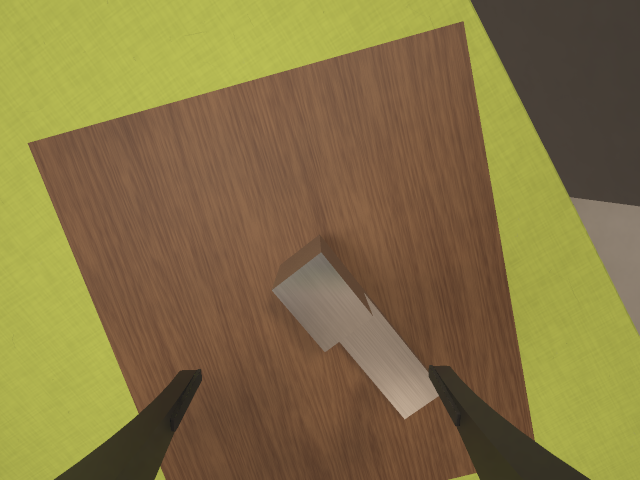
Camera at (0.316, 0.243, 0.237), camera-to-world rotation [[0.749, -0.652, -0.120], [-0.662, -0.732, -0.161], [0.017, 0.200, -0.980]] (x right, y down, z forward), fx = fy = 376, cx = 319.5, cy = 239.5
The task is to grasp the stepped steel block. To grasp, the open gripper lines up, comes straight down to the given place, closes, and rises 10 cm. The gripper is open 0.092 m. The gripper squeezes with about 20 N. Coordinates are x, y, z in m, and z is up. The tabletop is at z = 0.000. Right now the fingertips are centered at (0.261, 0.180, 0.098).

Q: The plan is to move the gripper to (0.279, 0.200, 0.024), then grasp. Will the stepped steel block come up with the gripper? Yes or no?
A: No

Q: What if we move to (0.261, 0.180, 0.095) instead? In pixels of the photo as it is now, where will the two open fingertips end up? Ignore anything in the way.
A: (204, 370) and (426, 366)

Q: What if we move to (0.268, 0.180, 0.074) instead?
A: (227, 336) and (425, 333)

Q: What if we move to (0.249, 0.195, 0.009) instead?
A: (212, 292) and (357, 290)
